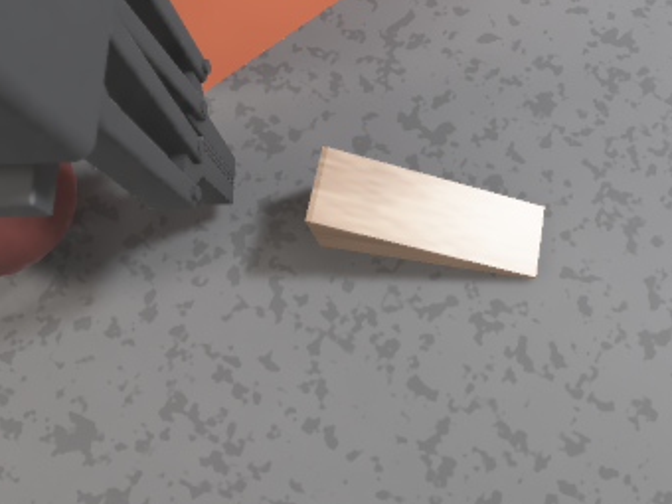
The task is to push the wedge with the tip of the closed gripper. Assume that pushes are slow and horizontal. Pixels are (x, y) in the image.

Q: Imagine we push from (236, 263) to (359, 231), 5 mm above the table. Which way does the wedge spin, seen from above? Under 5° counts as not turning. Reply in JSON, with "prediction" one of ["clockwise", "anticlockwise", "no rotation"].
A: {"prediction": "no rotation"}
